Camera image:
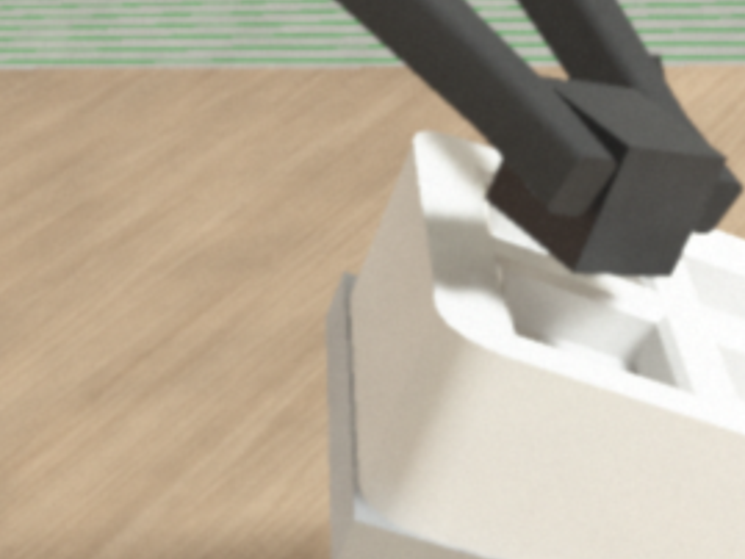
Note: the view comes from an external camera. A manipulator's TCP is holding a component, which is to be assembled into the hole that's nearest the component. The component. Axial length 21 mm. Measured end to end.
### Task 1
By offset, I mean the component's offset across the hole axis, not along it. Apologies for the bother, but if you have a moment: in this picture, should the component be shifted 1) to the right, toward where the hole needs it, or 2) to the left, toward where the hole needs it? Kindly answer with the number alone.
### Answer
1
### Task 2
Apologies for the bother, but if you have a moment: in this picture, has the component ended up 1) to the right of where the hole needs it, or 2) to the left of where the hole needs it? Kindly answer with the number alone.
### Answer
2
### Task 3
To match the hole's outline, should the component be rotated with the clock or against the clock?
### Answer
with
